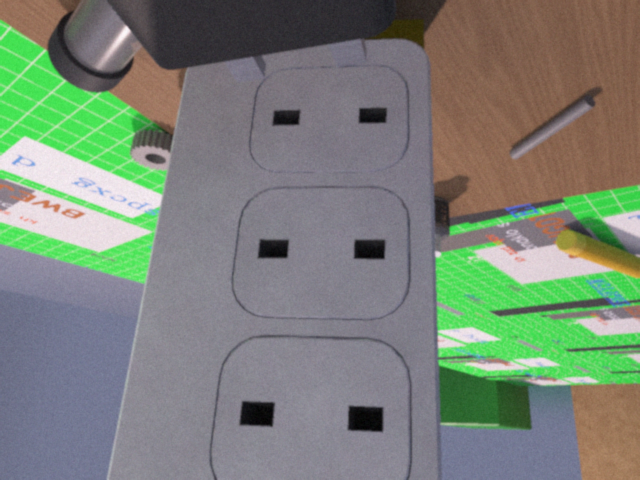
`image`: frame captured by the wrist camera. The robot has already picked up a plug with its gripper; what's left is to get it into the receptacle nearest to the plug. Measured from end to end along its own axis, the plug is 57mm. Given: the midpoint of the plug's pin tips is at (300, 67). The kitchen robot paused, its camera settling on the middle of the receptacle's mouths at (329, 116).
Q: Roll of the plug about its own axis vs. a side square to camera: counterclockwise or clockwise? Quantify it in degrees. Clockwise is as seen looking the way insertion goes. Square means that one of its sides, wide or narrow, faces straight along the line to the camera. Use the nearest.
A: Clockwise, 21°

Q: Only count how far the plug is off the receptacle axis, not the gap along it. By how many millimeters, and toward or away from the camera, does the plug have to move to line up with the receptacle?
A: 1.9 mm away from the camera.

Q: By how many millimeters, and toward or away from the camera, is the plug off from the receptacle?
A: 1.9 mm toward the camera.

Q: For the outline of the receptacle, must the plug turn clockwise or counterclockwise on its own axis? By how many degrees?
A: Clockwise, 2°

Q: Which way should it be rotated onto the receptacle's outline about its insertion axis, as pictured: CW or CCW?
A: CW

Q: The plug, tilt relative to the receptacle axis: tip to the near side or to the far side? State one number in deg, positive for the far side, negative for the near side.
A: -3

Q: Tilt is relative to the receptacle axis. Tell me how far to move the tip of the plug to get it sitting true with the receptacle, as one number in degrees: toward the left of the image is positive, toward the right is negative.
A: 7°
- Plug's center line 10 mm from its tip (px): (285, 31)
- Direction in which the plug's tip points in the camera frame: [0.24, 0.38, 0.89]
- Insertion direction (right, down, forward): [0.11, 0.37, 0.92]

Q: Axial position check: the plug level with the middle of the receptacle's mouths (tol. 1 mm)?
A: No
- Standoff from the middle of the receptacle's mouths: 21.7 mm
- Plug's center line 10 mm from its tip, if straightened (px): (292, 31)
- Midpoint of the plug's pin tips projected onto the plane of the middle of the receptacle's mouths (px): (315, 126)
